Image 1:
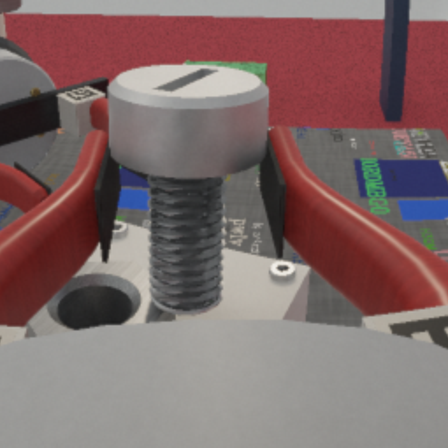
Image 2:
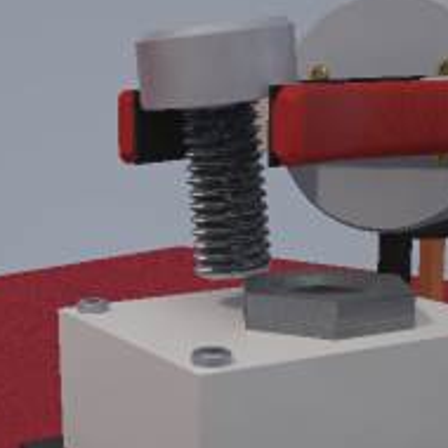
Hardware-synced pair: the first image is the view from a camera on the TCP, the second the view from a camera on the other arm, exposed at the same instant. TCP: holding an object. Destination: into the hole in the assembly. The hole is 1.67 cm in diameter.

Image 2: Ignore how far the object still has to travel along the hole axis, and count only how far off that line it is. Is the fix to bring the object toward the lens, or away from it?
Toward the lens, 9.2 mm.

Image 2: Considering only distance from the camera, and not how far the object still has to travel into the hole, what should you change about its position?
Move it closer to the camera

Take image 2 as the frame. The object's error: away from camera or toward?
Away from the camera.

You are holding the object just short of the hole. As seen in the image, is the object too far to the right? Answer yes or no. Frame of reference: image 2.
No

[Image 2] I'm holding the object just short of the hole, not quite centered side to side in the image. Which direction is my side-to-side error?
Leftward.

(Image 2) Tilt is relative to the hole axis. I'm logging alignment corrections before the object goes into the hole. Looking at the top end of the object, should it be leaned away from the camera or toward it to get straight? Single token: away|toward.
away

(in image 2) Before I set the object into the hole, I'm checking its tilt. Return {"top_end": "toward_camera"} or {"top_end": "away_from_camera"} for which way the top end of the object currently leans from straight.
{"top_end": "toward_camera"}

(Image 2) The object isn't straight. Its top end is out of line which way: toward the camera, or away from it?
toward

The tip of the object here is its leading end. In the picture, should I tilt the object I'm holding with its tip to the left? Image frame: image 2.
Yes

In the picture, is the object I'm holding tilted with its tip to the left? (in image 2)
No
